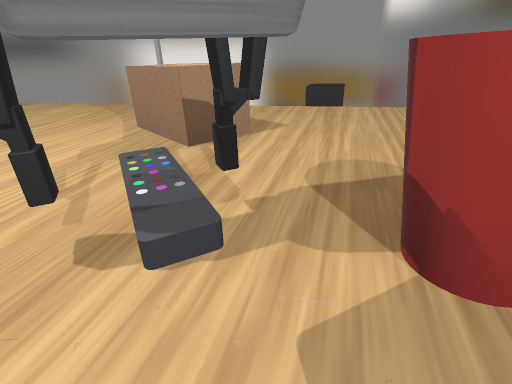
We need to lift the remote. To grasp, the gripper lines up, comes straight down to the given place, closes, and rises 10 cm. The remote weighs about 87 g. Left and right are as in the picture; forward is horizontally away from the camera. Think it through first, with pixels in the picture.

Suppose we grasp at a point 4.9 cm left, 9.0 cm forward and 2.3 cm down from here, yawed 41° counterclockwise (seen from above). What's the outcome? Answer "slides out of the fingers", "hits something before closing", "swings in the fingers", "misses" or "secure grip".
Open fingertips: (87, 186) and (164, 153)
Their height above the table: 0.5 cm
Way in: clear.
The fingers overlap it by 1.2 cm from their tips.
They meet a corner or a slope.
That's too steep for friction to hold.
Answer: slides out of the fingers
